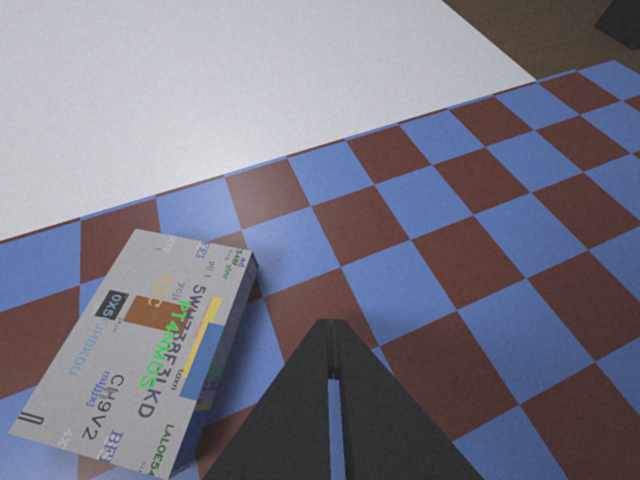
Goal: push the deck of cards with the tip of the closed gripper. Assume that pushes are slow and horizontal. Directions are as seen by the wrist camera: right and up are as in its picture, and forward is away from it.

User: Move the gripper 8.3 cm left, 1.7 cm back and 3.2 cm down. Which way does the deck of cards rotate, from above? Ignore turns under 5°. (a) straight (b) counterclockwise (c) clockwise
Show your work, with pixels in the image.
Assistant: The push goes from (330, 323) to (105, 423).
In the image, it goes mostly left.
The center of mass is at (159, 332). Projected to the push's height, it's at (155, 330).
The push's line passes below the center of mass.
Pushing left, below the center of mass, turns it clockwise.
Answer: c
